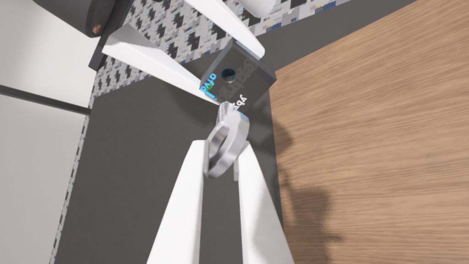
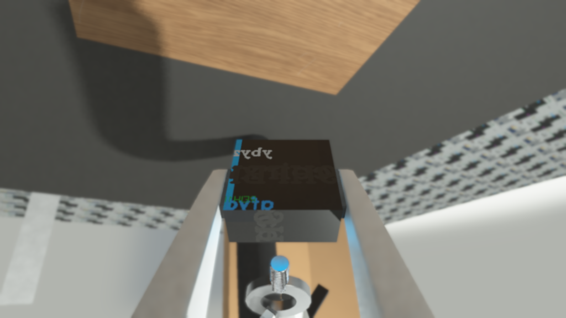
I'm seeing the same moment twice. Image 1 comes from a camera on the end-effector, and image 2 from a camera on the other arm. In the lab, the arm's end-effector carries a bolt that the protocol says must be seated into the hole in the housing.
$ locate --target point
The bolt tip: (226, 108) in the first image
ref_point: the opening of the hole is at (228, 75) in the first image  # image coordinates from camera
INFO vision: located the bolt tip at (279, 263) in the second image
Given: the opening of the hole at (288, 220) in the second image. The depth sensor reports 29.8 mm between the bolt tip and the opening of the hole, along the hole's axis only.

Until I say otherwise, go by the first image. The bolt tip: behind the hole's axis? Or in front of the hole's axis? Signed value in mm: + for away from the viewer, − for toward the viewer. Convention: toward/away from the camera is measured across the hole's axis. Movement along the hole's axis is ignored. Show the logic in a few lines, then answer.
The first image: leading end at (226, 108), hole at (228, 75)
The second image: leading end at (279, 263), hole at (288, 220)
Let g be the gap along the axis, d the offset away from the first image's camera, and s the offset to the right in the first image
s ≈ -0.2 mm
In the first image it looks 16.1 mm out along the axis: 0.43 g + 0.9 d = 16.1
In the second image it looks 17.1 mm out along the axis: 0.62 g - 0.43 d - 0.66 s = 17.1
Solving: g = 29.9 mm, d = 3.6 mm
Answer: 3.6
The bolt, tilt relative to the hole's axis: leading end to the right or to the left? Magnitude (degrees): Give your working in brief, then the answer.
Leading end at (226, 108)
30 mm back along its center line: (221, 147)
If it were straight, that would be at (225, 147)
The difference has a component of 3.5 px to the left
At about 2.43 px/mm, that's 3.5 / 2.43 = 1.4 mm
Its tail end leans asin(1.4 / 30) = 3° that way, so its leading end points to the right
Answer: 3 degrees right
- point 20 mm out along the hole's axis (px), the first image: (228, 92)
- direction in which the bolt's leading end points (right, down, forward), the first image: [0.05, -0.62, 0.78]
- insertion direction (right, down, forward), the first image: [0.00, -0.62, 0.78]
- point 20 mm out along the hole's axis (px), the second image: (287, 253)
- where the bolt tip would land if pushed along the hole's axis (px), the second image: (279, 216)
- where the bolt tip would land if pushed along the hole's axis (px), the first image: (228, 80)
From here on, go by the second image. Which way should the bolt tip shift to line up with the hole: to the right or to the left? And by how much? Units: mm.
3.1 mm right
